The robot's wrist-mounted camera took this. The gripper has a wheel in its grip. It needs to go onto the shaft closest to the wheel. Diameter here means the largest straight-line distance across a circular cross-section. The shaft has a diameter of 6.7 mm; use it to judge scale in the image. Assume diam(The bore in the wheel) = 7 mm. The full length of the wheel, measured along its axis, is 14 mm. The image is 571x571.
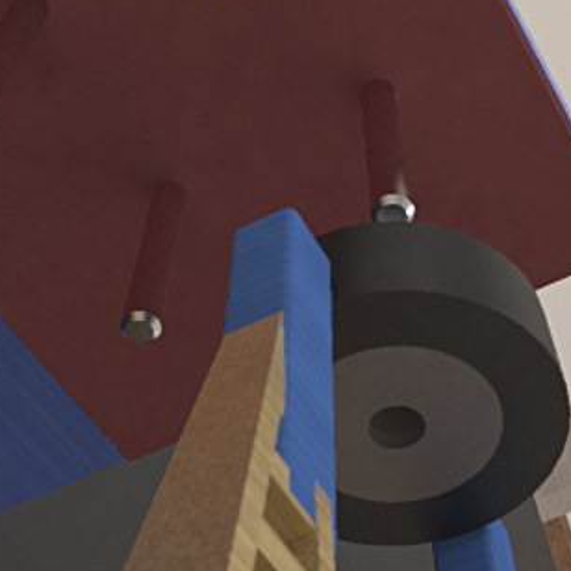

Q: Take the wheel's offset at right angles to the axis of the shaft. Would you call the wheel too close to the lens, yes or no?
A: No
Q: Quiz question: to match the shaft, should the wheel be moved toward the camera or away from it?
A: Toward it
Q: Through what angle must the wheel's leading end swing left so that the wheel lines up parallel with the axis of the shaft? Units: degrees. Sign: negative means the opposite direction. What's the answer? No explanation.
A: 0
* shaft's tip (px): (392, 216)
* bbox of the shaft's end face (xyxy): [377, 203, 407, 228]
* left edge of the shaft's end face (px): (377, 217)
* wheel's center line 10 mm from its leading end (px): (394, 404)
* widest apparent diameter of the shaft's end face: 31 px
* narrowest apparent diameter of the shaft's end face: 25 px
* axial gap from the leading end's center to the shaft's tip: 2.66 cm
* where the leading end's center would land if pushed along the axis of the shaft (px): (377, 224)
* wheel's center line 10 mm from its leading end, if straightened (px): (394, 404)
